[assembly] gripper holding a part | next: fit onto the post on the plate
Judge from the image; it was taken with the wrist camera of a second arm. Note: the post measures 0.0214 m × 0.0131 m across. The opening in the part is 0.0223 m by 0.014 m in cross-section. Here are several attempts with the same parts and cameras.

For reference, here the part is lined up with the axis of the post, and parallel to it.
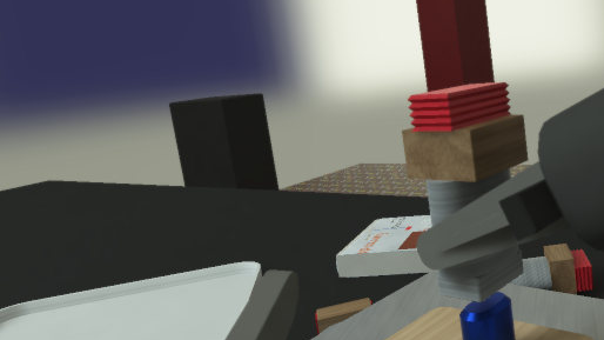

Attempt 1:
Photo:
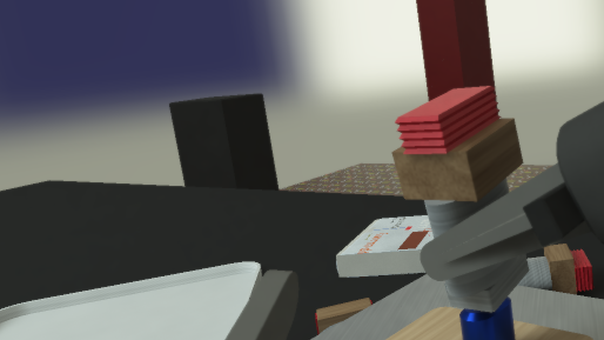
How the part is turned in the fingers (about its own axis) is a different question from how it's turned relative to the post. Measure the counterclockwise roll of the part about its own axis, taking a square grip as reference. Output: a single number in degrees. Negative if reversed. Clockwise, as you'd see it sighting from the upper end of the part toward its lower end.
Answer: 0
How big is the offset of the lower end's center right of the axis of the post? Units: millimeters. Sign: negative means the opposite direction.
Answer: +2.5
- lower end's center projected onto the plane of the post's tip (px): [492, 301]

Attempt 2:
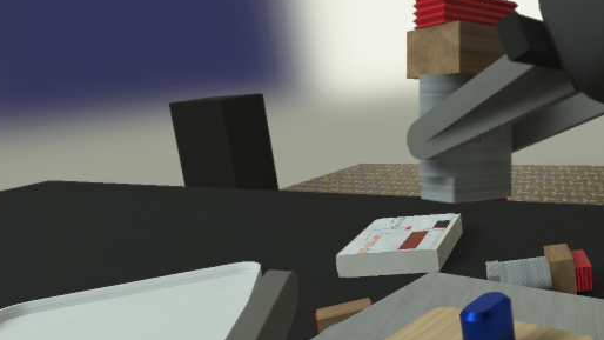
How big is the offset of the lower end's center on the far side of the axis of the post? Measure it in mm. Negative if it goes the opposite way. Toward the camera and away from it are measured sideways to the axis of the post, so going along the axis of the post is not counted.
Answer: +1.5
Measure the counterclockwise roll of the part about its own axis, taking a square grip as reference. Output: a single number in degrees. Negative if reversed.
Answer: -12
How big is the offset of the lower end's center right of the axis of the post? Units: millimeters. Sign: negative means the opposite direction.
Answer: -1.9
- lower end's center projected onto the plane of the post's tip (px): [479, 300]

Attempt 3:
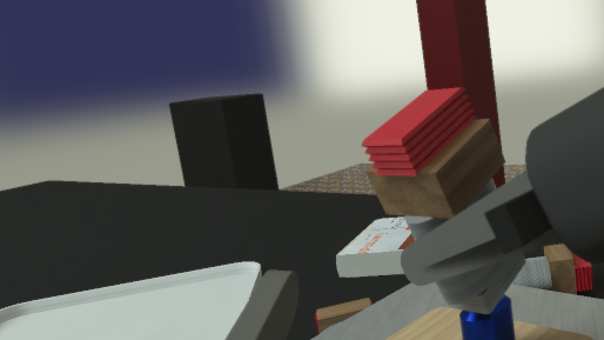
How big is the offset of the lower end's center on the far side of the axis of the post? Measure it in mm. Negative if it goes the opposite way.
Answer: -0.3
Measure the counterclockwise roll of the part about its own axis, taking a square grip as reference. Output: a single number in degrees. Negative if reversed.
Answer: 0
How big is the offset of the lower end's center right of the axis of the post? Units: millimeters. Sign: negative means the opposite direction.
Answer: +1.8
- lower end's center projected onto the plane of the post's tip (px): [490, 301]

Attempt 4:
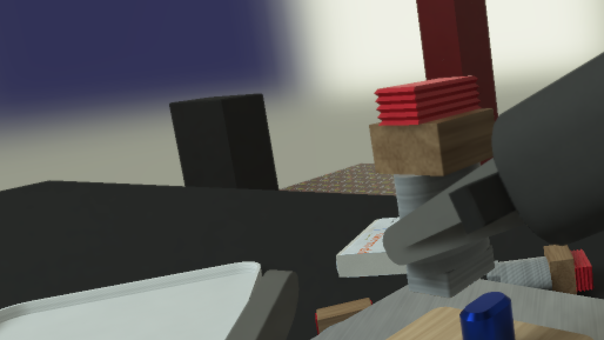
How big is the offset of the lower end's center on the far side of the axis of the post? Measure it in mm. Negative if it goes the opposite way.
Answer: -0.5
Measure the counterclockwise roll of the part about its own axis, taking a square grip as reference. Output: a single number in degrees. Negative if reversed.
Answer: +2
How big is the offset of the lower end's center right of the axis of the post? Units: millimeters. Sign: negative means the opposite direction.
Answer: -9.9
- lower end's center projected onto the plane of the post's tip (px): [456, 306]

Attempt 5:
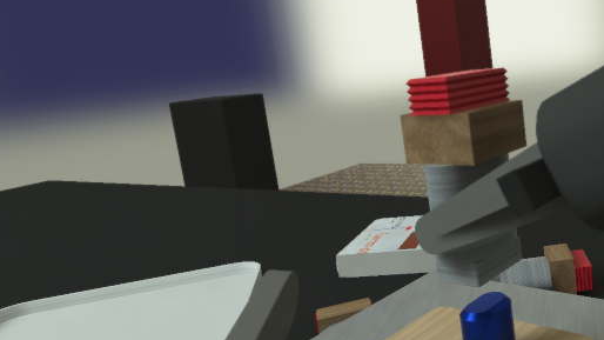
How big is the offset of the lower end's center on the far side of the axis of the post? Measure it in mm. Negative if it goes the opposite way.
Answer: +0.3
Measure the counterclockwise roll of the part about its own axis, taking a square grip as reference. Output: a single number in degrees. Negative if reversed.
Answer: 0
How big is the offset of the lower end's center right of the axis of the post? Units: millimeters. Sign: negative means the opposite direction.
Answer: 0.0
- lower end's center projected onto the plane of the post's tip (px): [485, 301]

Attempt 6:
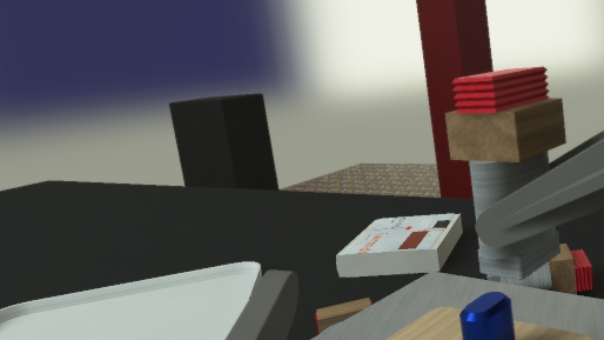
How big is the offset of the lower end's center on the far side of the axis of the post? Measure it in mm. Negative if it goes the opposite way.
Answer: +5.6
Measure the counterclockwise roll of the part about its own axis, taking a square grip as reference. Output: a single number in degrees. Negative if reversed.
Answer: -16
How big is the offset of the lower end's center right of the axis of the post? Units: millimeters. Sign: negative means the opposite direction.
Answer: +14.2
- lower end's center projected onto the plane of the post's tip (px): [524, 290]
